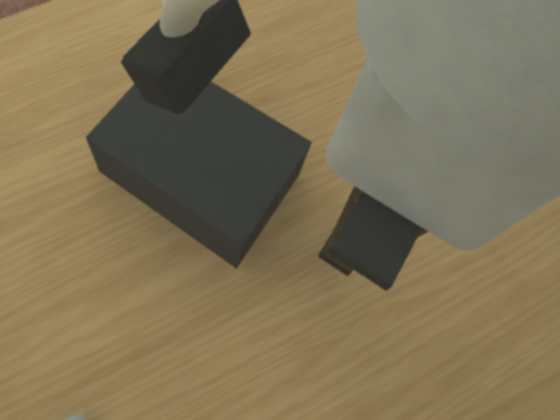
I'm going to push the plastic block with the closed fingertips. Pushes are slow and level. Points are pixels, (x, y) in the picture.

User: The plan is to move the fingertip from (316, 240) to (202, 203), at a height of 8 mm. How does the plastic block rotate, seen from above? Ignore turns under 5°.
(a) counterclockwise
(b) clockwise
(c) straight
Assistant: b
